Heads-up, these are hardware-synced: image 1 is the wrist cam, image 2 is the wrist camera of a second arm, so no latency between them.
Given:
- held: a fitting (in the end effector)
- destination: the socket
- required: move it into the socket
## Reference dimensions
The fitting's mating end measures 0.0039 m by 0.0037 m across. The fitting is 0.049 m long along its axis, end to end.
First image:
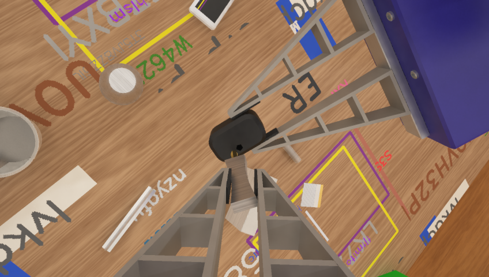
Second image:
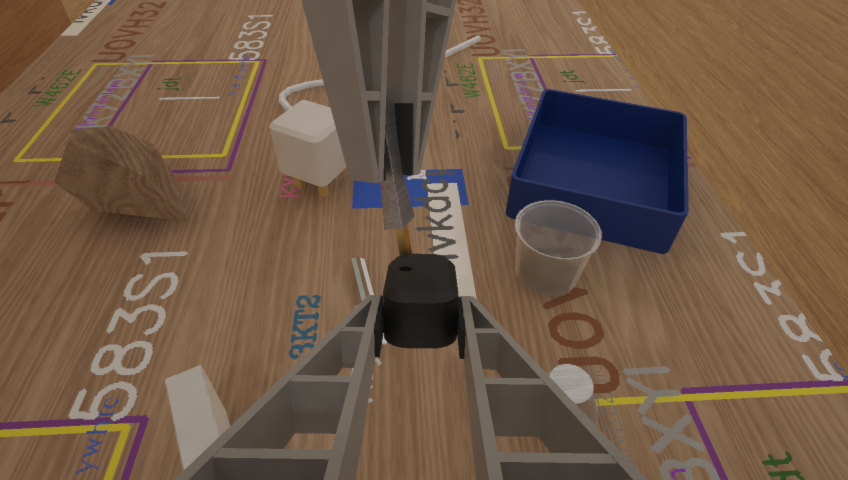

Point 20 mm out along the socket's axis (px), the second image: (405, 203)

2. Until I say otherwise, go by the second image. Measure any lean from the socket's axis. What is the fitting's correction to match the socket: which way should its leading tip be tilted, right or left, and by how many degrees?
Left, 9 degrees

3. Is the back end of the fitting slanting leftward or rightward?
It slants leftward.
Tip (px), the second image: (405, 254)

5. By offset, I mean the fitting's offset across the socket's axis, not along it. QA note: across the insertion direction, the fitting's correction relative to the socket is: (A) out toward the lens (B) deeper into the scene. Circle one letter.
A

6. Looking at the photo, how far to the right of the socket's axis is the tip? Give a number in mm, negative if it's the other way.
0.0
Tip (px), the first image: (234, 152)

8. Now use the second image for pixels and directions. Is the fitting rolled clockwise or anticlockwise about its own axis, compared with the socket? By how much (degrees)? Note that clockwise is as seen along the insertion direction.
Unclear from this view: probably between 32° clockwise and 5° anticlockwise. A closer look or another angle would help.
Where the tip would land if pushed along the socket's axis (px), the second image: (405, 264)
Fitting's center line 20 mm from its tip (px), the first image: (237, 170)
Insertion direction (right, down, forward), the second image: [-0.01, 0.95, 0.32]
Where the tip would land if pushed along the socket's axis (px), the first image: (234, 151)

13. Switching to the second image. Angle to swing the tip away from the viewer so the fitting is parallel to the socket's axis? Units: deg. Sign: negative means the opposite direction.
-1
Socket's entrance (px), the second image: (405, 268)
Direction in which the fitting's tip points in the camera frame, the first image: [-0.13, -0.43, 0.89]
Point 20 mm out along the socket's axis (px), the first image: (240, 160)
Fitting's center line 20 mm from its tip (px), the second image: (394, 191)
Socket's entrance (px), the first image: (239, 147)
